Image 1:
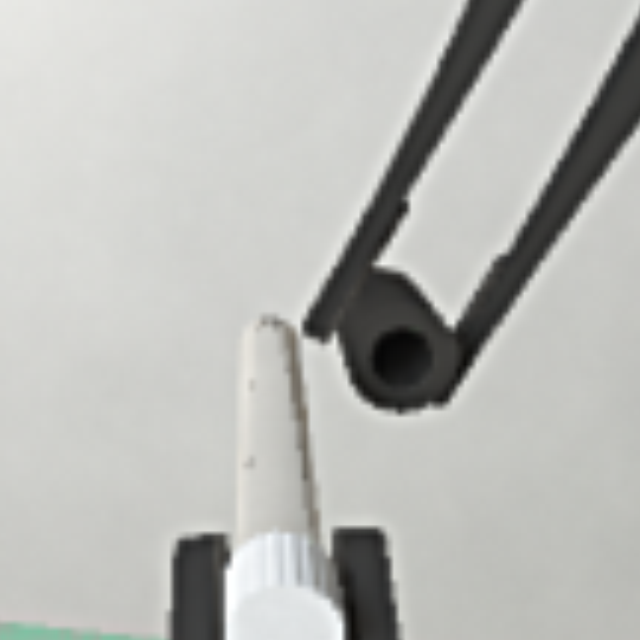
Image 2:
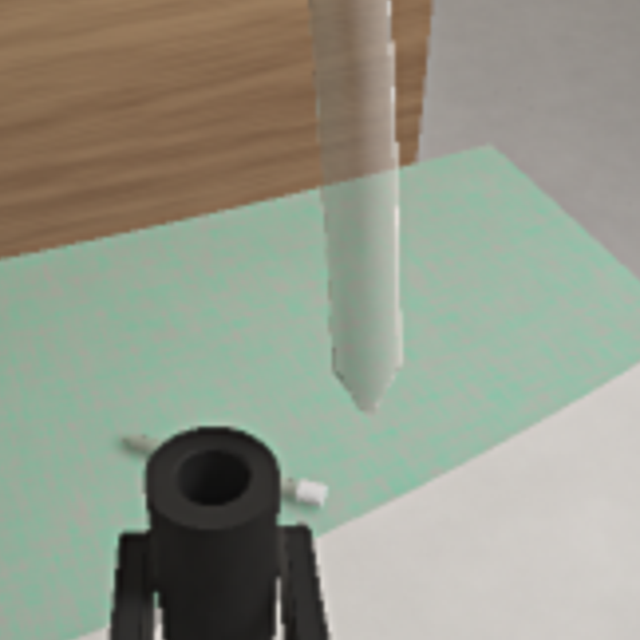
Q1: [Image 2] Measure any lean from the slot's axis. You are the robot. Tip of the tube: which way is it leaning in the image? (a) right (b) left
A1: a
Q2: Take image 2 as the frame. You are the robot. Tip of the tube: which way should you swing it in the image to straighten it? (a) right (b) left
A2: b
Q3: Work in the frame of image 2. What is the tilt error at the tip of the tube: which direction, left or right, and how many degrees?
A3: Right, 5°
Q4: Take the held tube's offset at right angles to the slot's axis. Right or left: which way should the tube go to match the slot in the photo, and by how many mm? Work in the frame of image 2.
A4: Left, 19 mm
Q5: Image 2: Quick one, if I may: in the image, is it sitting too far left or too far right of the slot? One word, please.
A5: right
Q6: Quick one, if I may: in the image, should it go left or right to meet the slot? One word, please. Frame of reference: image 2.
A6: left
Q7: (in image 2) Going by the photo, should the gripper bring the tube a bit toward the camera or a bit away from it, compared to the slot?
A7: A bit toward the camera, 7 mm.
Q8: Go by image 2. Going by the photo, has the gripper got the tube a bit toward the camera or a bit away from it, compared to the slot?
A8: A bit away from the camera, 7 mm.
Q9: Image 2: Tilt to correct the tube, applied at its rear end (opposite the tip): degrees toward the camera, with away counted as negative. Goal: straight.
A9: 5°
